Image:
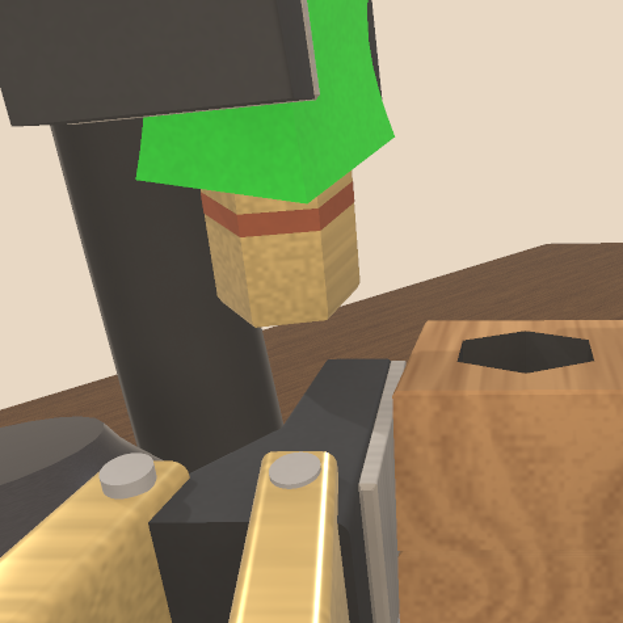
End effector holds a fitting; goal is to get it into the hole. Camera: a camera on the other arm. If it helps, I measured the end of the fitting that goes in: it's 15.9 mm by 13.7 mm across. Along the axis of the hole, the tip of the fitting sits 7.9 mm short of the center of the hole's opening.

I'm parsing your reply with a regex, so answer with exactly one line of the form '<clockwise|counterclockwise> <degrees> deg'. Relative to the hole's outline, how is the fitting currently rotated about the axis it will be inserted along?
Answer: clockwise 16 deg

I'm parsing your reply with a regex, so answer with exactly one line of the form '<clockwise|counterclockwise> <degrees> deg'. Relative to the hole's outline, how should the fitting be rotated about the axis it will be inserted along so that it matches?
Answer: counterclockwise 16 deg

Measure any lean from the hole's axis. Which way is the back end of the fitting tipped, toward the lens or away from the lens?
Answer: Toward the lens
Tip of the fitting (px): (290, 295)
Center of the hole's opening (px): (525, 350)
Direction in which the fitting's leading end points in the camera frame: [-0.02, 0.89, 0.45]
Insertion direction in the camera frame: [0.00, 0.99, 0.17]
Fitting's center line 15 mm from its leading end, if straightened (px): (283, 164)
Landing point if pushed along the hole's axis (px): (294, 360)
